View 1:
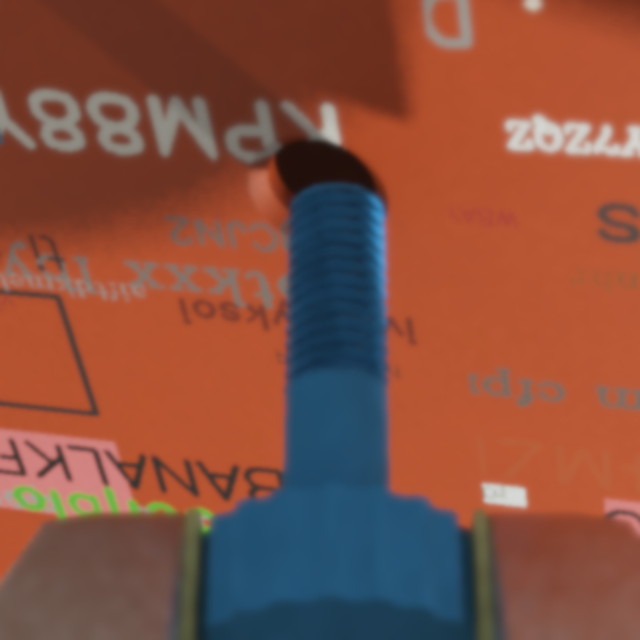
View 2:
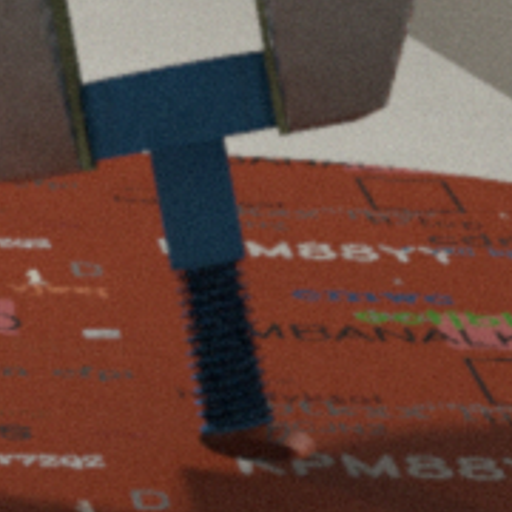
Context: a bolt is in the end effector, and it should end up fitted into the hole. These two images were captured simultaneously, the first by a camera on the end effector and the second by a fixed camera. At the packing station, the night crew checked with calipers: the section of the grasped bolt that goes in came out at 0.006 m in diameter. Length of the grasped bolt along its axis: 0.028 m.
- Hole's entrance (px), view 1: [317, 193]
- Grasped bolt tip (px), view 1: [336, 209]
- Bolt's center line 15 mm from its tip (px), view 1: [336, 429]
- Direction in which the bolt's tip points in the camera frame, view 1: [0.00, -0.80, 0.59]
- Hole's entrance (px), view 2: [257, 442]
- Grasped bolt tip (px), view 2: [238, 427]
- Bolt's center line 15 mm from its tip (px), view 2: [202, 232]
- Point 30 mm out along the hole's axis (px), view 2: [287, 54]
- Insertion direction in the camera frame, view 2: [-0.07, 0.93, 0.36]
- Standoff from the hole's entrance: 1.1 mm
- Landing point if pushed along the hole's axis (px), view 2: [237, 440]
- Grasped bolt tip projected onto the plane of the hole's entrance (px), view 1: [341, 197]

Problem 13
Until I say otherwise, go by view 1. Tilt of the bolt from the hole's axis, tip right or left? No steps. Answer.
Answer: Left

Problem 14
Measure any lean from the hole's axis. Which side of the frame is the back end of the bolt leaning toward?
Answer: Right

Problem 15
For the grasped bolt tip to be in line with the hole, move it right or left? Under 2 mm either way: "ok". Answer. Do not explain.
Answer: ok

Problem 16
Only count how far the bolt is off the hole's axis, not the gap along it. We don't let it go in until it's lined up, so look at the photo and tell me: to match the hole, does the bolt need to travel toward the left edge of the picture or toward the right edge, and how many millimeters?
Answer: Toward the left edge, 1.4 mm

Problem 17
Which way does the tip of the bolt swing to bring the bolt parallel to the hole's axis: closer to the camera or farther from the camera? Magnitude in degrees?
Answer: 9 degrees farther

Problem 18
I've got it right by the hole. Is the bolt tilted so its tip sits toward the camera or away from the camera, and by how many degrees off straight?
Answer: Tip toward the camera, 9°

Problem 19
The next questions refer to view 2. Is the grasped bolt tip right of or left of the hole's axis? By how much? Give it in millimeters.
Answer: 1.5 mm left
